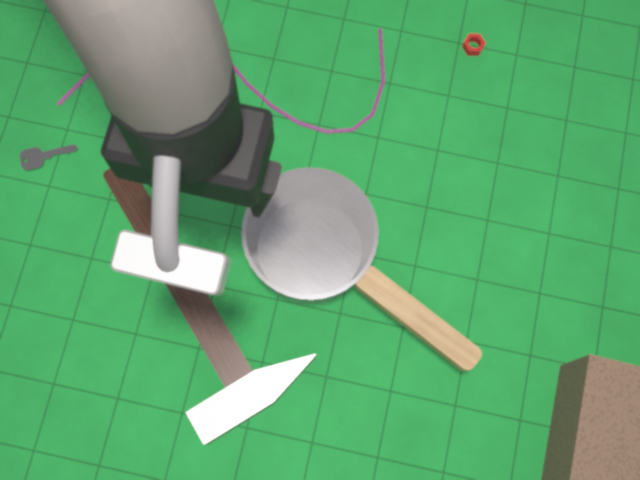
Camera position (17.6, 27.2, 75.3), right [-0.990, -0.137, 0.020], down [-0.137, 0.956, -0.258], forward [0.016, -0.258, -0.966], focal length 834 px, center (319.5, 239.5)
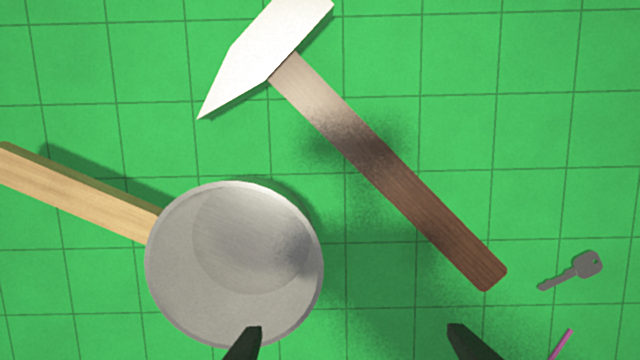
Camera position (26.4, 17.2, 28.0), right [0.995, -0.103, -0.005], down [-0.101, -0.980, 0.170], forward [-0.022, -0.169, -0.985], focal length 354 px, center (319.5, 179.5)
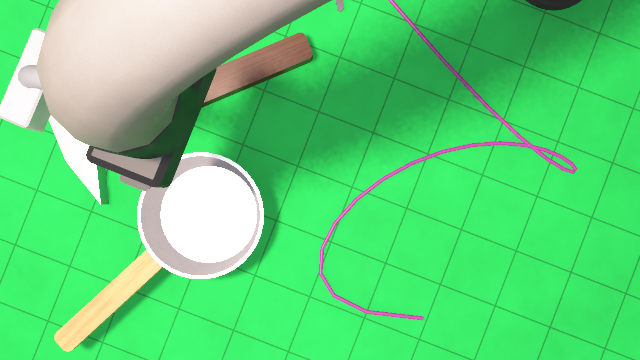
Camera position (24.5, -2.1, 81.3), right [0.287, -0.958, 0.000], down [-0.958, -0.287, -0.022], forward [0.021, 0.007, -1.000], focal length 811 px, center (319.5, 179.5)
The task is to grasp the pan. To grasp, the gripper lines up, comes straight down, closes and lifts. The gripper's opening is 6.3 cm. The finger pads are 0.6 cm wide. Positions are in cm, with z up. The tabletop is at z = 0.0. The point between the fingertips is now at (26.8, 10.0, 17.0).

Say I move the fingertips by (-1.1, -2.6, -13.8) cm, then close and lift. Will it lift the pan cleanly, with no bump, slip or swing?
Yes

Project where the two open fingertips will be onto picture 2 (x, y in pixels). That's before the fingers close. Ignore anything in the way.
(282, 253) and (368, 252)

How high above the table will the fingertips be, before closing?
3.1 cm
